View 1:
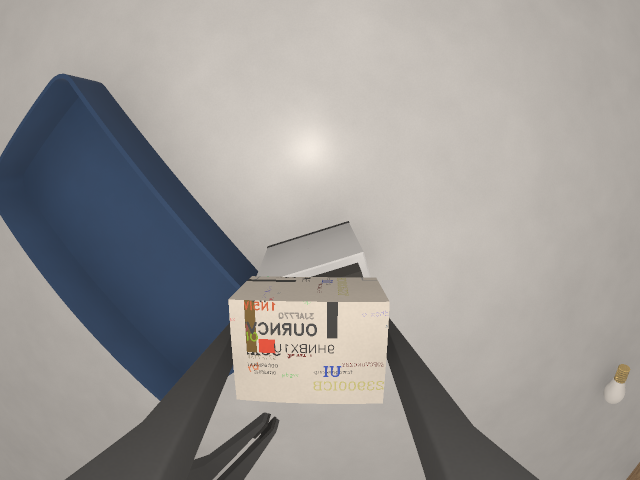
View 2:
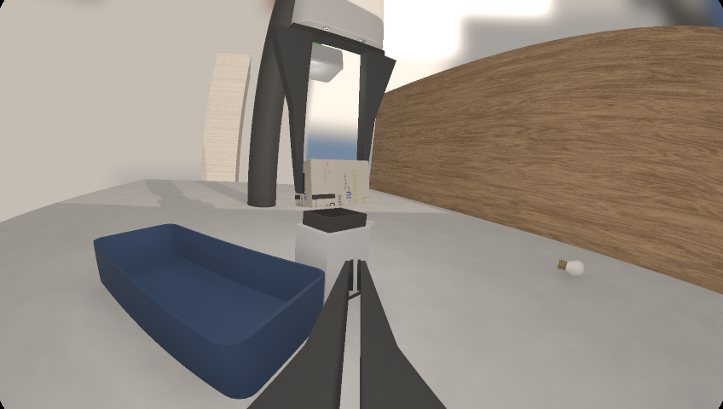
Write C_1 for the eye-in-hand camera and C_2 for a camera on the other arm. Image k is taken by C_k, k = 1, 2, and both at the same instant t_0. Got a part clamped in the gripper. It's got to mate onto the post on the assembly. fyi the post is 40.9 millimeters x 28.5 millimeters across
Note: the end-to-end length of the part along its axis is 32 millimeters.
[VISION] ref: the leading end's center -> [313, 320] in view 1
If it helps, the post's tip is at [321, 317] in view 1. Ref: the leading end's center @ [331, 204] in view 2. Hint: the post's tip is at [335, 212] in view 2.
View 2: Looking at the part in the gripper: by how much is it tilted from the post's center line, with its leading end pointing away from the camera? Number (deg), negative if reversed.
-6
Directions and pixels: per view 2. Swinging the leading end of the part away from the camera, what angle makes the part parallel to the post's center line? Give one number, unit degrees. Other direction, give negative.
6
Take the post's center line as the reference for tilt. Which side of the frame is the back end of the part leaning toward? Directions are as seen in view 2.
Left
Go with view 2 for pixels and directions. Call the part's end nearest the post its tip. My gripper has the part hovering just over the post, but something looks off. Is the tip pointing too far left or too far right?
Too far right.
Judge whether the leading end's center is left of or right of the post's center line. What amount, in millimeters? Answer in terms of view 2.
left, 4 mm
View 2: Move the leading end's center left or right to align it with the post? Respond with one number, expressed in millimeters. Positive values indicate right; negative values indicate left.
4
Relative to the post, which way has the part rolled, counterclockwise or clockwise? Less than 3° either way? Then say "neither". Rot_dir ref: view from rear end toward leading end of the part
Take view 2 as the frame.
clockwise
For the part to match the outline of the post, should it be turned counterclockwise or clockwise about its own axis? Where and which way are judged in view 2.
counterclockwise
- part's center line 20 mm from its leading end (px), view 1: [310, 340]
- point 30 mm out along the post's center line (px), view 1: [324, 360]
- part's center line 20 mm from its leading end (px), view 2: [330, 178]
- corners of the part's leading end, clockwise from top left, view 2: [295, 206], [346, 202], [369, 203], [312, 207]
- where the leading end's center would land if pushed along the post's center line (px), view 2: [331, 211]
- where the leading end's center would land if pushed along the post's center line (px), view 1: [313, 313]
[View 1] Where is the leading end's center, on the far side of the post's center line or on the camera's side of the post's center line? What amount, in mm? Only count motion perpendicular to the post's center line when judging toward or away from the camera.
camera's side, 2 mm
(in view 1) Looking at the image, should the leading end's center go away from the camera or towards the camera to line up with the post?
away
